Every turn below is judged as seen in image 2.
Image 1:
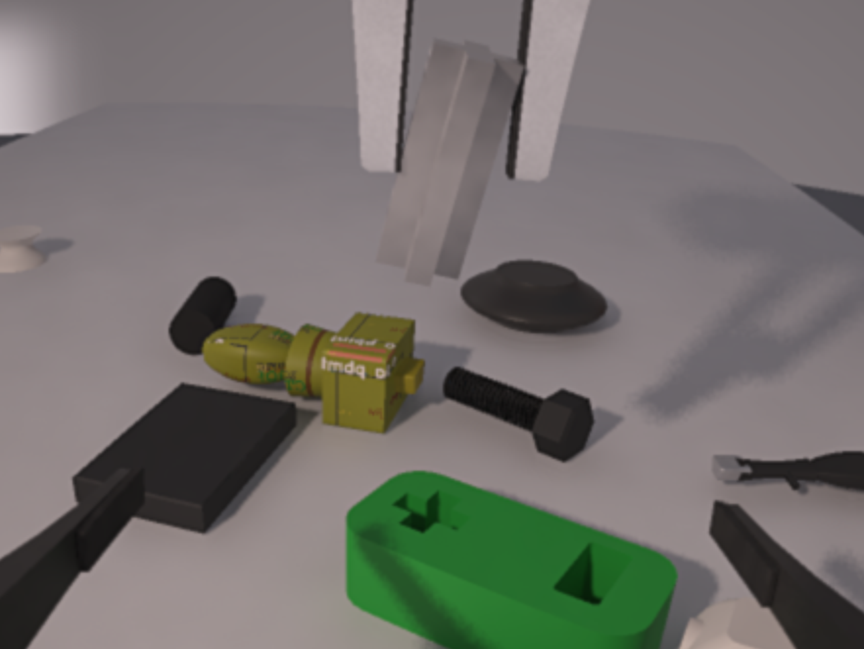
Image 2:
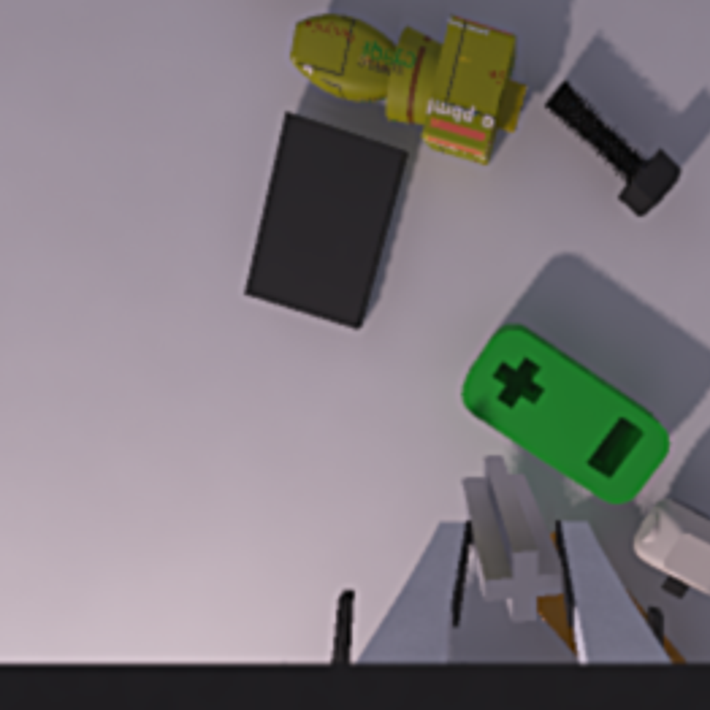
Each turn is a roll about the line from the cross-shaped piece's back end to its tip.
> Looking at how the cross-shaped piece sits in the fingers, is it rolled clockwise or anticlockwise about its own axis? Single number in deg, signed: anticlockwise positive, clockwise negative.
-1

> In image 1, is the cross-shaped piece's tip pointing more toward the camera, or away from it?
Away

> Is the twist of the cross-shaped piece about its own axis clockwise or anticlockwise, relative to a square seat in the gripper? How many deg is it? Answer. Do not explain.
1 degree clockwise
